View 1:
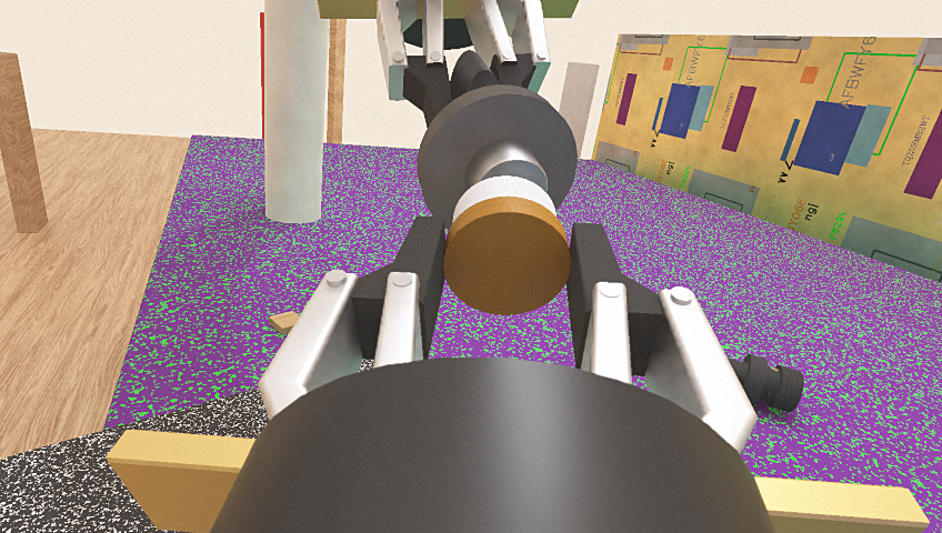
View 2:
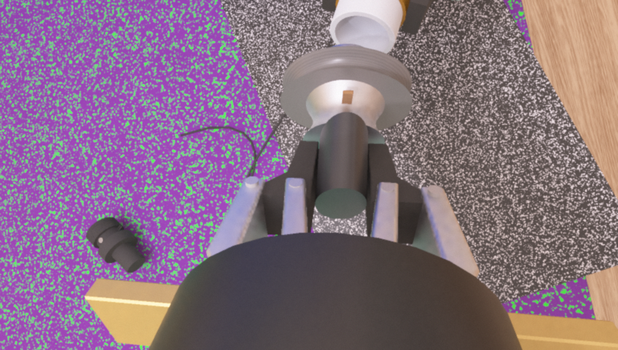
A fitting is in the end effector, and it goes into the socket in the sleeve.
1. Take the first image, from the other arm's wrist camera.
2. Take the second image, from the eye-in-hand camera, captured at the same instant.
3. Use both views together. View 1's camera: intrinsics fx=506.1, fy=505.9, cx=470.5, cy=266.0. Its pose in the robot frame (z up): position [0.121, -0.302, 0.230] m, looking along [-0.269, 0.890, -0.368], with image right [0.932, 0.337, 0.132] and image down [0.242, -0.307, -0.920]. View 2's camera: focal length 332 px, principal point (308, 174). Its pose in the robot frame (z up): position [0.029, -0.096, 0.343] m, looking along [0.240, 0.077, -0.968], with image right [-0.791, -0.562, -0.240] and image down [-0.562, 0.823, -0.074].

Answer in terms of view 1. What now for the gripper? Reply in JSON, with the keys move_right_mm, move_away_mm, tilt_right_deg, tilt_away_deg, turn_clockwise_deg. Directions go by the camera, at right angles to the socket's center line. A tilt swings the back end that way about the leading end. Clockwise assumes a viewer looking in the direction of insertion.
{"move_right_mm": -2.9, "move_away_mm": 1.0, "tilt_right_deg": 13, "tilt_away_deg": 3, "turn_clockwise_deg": 0}
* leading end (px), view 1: (511, 194)
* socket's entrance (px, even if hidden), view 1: (504, 222)
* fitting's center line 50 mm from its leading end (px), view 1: (478, 135)
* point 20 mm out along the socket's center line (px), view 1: (502, 192)
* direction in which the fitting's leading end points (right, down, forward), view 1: [0.21, 0.60, -0.77]
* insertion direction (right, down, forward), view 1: [-0.03, 0.59, -0.81]
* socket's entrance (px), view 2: (361, 37)
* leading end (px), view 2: (346, 61)
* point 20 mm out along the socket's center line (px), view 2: (350, 71)
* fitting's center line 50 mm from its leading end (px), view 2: (342, 162)
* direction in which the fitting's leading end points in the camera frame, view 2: [0.07, -0.95, 0.30]
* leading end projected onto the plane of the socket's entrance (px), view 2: (356, 34)
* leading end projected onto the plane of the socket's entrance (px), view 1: (513, 218)
